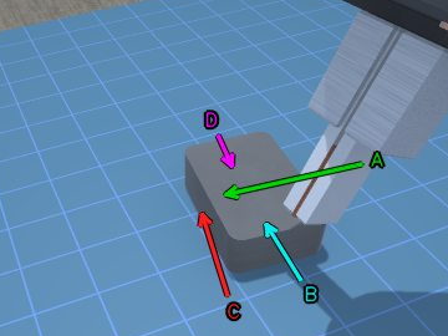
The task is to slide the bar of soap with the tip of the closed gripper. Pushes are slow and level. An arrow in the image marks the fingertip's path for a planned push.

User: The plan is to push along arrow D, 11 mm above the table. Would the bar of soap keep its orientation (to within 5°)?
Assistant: Yes

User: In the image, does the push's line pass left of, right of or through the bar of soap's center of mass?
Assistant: Through it

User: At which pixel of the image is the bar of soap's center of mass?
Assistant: [249, 197]

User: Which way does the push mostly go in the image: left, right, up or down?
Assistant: down

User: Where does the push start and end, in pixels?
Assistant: From [218, 136] to [231, 165]
